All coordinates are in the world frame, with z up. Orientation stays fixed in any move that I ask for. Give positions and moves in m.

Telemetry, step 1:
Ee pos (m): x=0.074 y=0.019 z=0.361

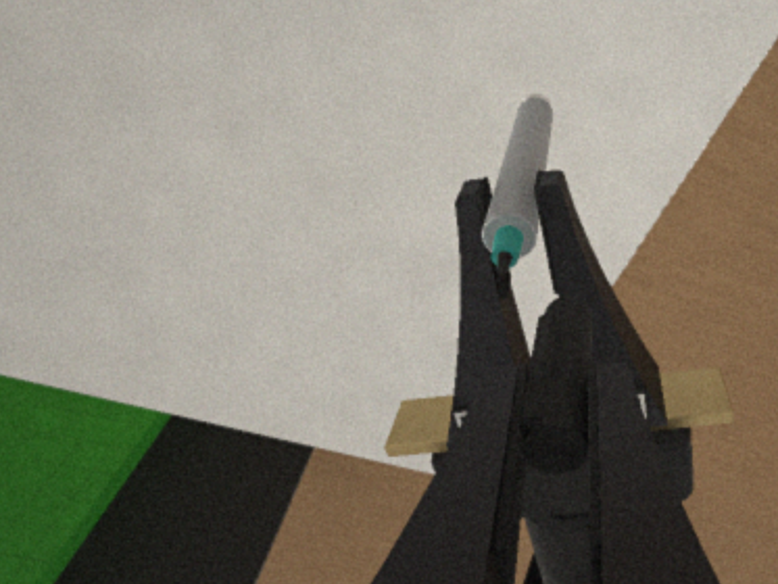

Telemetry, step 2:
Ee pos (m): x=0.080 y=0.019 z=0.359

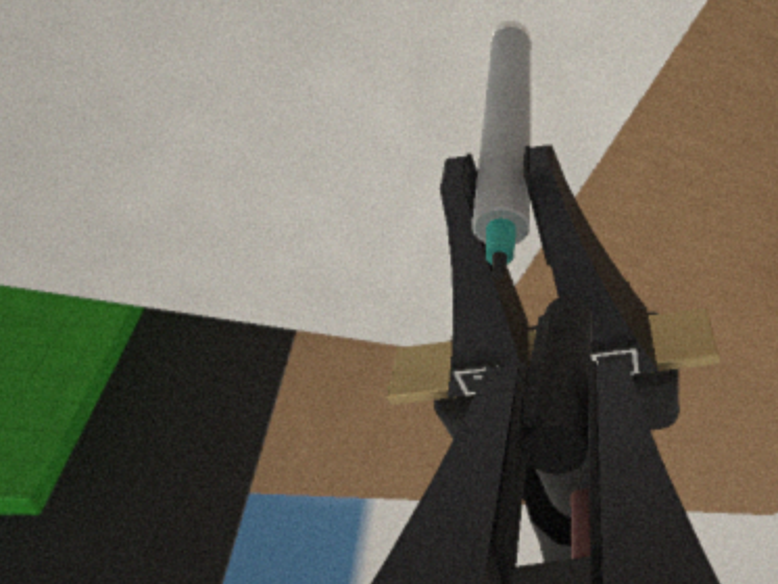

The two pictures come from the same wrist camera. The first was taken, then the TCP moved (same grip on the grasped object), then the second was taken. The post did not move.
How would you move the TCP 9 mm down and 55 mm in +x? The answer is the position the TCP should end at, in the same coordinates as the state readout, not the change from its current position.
x=0.135 y=0.019 z=0.350
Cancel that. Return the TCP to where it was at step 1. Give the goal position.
x=0.074 y=0.019 z=0.361
